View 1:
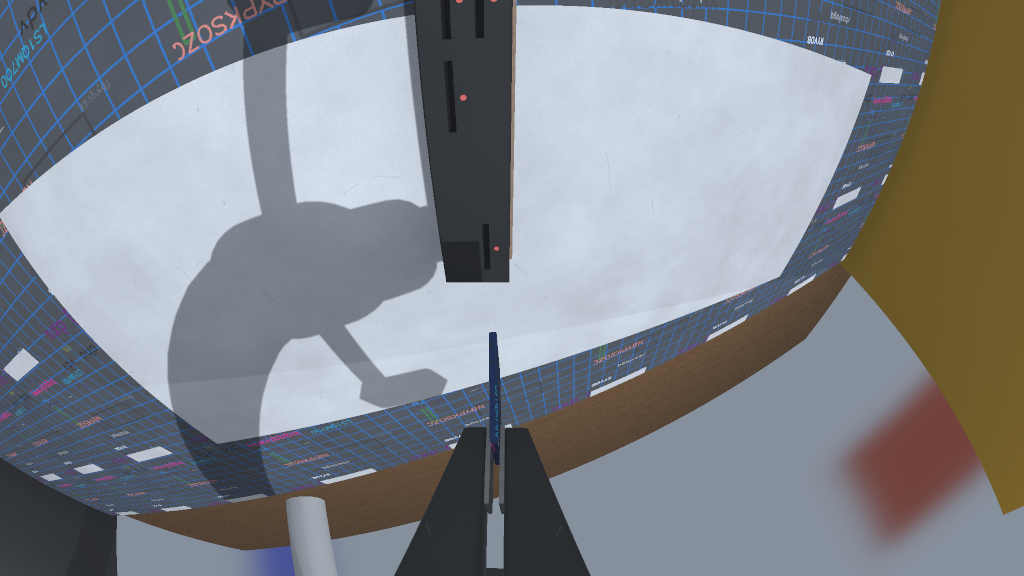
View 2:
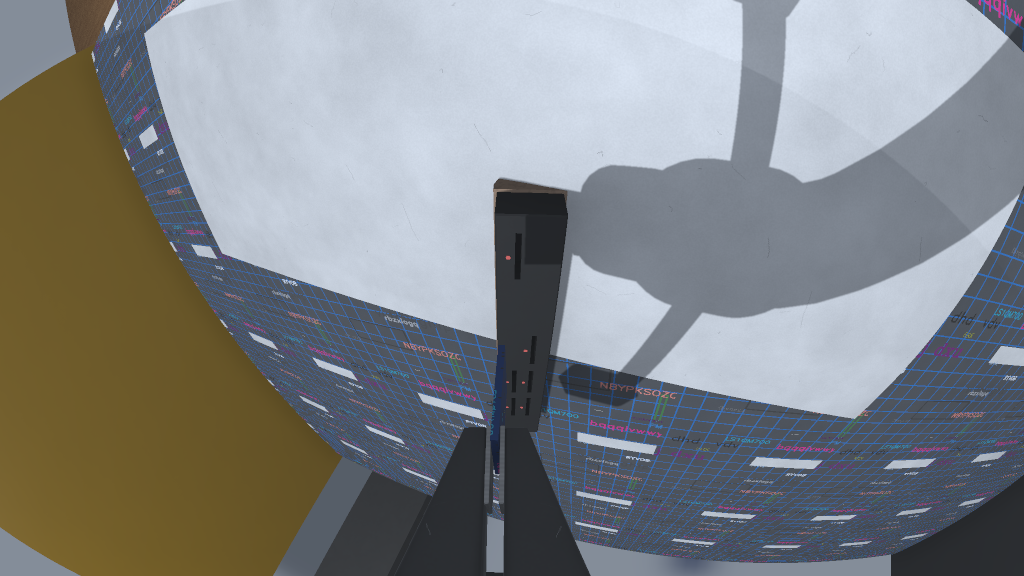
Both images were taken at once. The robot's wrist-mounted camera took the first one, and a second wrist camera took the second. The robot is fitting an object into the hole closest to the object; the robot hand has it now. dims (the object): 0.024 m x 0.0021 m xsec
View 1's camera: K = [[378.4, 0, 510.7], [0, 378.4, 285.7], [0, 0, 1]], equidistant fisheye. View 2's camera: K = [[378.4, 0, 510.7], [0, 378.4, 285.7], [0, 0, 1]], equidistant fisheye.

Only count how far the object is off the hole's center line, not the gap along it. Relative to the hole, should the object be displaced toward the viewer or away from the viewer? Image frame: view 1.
Away from the viewer

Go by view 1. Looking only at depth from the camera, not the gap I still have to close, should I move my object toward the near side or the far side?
Toward the far side.

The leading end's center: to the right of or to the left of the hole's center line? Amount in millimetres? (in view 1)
4.4 mm right

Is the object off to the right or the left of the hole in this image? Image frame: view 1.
The right

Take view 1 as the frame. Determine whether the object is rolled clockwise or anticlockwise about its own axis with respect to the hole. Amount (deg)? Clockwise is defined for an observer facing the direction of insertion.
2° anticlockwise

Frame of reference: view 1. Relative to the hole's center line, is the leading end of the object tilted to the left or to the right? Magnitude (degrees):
2° left

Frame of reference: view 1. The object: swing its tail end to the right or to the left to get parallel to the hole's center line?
Left

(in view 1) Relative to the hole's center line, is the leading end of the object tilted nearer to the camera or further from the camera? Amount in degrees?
3° nearer

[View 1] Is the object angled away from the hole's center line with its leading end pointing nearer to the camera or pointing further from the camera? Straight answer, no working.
Nearer
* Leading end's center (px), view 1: x=495, y=353
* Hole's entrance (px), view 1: x=486, y=248
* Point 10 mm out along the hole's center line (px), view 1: x=485, y=264
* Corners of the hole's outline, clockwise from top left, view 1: x=481, y=224, x=488, y=224, x=490, y=269, x=484, y=269
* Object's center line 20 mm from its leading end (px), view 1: x=495, y=414
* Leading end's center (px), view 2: x=502, y=368
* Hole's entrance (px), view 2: x=518, y=257
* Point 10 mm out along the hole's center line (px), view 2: x=518, y=273
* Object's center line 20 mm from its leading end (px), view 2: x=499, y=422
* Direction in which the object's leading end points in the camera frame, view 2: [0.04, -0.64, 0.77]
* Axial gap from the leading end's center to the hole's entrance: 53.0 mm
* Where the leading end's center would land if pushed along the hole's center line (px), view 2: x=507, y=263
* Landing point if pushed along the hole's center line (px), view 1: x=497, y=241

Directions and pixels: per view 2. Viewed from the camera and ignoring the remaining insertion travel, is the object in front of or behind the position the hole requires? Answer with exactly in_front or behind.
behind

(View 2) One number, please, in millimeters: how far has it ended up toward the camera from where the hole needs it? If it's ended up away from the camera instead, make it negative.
-3.6 mm
